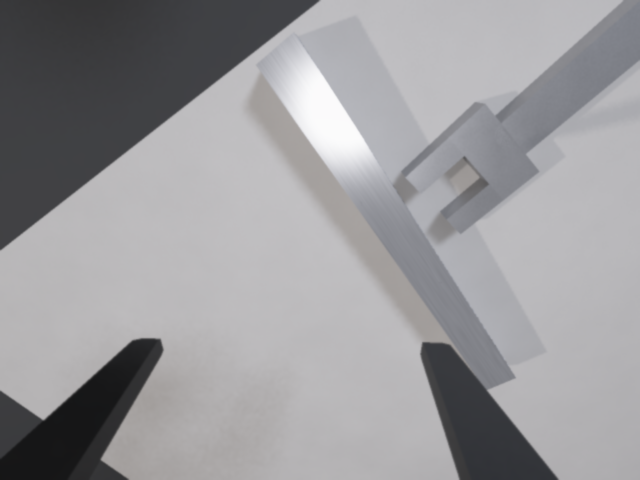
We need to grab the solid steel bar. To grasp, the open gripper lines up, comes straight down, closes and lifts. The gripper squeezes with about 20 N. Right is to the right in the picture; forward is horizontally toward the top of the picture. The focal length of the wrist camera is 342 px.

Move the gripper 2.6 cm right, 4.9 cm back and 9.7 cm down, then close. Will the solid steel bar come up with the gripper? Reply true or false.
false

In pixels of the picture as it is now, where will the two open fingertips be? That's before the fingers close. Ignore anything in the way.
(295, 291) and (415, 293)

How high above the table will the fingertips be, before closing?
0.6 cm

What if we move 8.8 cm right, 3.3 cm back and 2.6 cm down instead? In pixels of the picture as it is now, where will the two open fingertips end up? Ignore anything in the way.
(438, 365) and (628, 368)

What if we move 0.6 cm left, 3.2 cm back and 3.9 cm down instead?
(203, 337) and (373, 339)

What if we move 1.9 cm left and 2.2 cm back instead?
(114, 397) and (347, 401)

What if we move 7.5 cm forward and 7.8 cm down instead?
(212, 52) and (396, 51)

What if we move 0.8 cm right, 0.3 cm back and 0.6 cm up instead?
(186, 367) and (457, 371)

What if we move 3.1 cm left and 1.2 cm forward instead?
(35, 308) and (304, 311)

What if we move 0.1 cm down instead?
(164, 341) and (420, 345)
